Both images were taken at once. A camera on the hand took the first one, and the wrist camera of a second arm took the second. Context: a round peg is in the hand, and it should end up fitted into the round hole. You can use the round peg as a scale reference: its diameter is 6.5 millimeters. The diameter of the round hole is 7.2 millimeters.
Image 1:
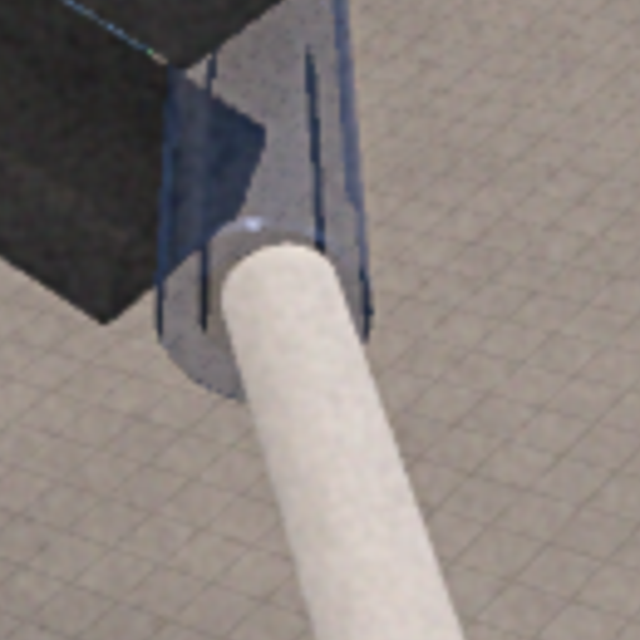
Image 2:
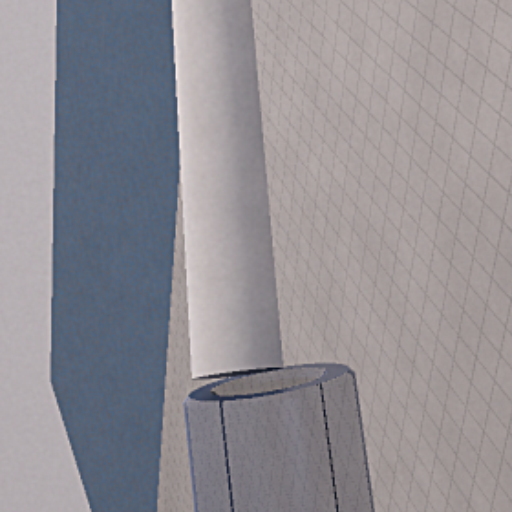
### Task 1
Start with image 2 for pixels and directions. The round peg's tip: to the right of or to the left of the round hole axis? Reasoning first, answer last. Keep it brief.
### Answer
Tip at (238, 373), round hole at (269, 381)
Gap along the axis ≈ 0.8 mm
Pushed straight in, it lands at (239, 385)
Its miss has a component of 30.4 px to the left
Scale that way ≈ 14.35 px/mm
Offset = 30.4 / 14.35 = 2.1 mm
Final answer: left

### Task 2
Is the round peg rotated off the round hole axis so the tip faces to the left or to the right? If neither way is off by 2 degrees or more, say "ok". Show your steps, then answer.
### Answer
Tip at (238, 373)
20 mm back along its center line: (218, 100)
If it were straight, that would be at (205, 91)
The difference has a component of 11.6 px to the right
At about 13.11 px/mm, that's 11.6 / 13.11 = 0.9 mm
Its rear end leans asin(0.9 / 20) = 3° that way, so its tip points to the left
Final answer: left

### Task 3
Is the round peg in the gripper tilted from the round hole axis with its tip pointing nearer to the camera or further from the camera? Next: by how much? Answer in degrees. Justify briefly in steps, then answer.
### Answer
If it were straight, the round peg would be seen about 82° from end-on
It's seen about 93° from end-on
Its rear end leans 93 - 82 = 11° further from the camera, so its tip points nearer to the camera
Final answer: 11 degrees nearer

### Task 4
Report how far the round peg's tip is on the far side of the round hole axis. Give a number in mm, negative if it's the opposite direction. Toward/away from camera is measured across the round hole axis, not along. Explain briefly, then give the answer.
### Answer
Image 2: tip at (238, 373), round hole at (269, 381)
Image 1: tip at (279, 293), round hole at (263, 316)
Let g be the gap along the axis, d the offset away from image 2's camera, and s the offset to the right in image 2
s ≈ -2.1 mm
In image 2 it looks 0.8 mm out along the axis: 0.99 g + 0.15 d = 0.8
In image 1 it looks 0.9 mm across the axis (right is positive): 0.98 d - 0.19 s = 0.9
Solving: g = 0.7 mm, d = 0.5 mm
Final answer: 0.5

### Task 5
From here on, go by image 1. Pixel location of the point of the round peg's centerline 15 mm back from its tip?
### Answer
(336, 473)

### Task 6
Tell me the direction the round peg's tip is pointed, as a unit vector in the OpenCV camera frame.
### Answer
[-0.18, -0.69, 0.70]

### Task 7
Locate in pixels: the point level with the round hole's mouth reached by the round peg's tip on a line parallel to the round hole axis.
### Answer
(279, 286)

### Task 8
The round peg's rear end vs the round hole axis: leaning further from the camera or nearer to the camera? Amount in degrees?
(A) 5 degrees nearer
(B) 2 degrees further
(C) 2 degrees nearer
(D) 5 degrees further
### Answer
D

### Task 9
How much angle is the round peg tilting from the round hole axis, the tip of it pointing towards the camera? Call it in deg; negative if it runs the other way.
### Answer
5

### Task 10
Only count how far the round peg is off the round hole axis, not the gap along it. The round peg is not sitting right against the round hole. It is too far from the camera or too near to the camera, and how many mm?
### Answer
Too near to the camera, by 2.0 mm.
